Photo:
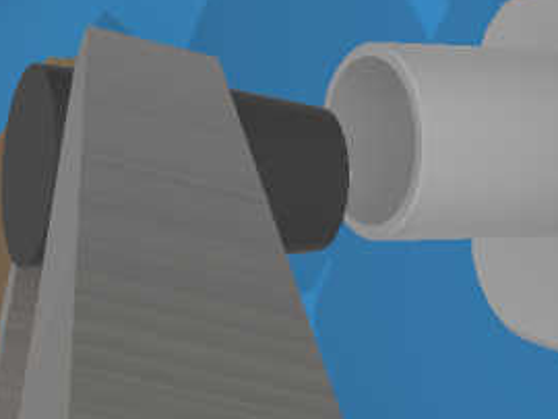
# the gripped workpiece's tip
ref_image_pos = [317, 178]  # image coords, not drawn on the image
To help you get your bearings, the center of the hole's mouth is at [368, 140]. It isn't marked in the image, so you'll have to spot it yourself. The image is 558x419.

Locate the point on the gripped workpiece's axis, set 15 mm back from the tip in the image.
[169, 170]

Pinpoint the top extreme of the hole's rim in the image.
[366, 55]

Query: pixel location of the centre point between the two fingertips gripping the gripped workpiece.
[114, 140]

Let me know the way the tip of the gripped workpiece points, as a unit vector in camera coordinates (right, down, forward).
[0.93, 0.12, 0.34]

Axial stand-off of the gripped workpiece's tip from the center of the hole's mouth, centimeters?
1.1 cm

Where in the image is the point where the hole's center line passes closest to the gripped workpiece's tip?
[276, 139]

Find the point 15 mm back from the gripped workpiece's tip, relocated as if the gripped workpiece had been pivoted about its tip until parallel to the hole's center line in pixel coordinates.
[175, 178]

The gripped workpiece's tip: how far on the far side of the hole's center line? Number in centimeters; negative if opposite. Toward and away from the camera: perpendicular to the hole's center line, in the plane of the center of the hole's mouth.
-0.8

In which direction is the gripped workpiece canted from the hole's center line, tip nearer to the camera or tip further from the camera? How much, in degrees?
Nearer, 4.9°

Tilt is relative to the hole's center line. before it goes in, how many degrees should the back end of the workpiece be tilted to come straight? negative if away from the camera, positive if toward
+4.9°

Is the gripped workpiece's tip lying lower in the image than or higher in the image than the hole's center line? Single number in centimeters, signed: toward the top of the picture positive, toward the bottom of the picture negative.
-0.4

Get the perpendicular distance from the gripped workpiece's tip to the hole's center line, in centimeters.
0.9 cm

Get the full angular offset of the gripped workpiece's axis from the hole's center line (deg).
5.6°
